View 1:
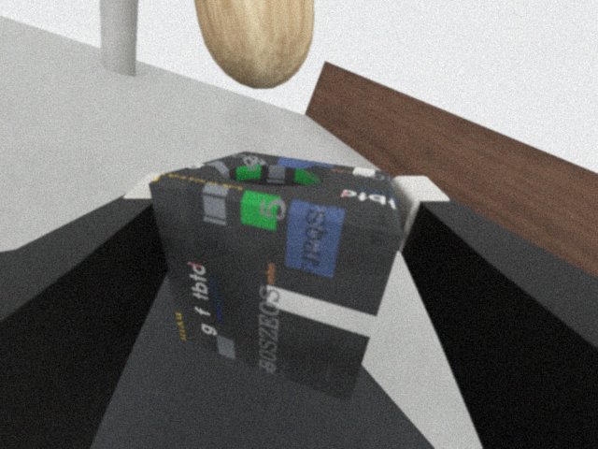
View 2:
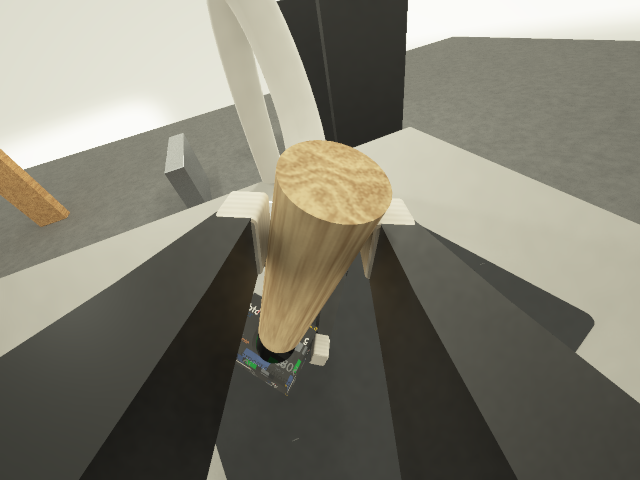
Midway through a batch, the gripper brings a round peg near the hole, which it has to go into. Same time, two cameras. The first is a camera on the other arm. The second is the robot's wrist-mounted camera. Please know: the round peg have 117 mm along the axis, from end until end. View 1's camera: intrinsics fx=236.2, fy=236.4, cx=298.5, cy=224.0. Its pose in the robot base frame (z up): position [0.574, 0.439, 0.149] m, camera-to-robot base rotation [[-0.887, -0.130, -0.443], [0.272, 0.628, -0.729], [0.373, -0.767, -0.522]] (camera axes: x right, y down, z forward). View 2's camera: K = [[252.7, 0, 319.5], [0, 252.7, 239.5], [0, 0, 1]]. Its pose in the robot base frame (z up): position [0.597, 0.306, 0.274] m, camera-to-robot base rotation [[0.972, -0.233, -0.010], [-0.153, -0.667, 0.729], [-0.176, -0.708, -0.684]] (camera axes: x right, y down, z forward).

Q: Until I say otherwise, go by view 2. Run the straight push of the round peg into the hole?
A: Not yet. Tilt the round peg's tail end 7.2° to the left, pivoting on its tip. Move the round peg 3 mm to the left and 1 mm toward the top of the picture. Then guide it straight in.
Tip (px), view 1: (264, 88)
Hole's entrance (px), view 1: (273, 168)
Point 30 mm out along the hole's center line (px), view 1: (277, 22)
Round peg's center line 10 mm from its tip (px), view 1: (258, 33)
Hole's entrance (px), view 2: (276, 340)
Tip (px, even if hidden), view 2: (279, 334)
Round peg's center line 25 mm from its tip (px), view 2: (284, 321)
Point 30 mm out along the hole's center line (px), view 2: (273, 325)
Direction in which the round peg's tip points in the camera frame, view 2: [-0.22, 0.56, 0.80]
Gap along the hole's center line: 18 mm
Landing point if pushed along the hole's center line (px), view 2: (280, 342)
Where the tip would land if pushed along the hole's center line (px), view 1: (263, 167)
